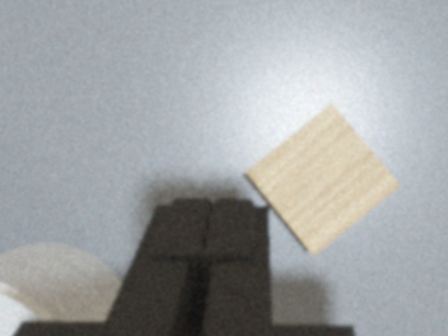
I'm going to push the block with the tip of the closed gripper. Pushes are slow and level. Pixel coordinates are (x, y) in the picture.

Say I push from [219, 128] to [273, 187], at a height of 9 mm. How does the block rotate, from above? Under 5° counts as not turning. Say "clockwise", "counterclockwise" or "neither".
counterclockwise
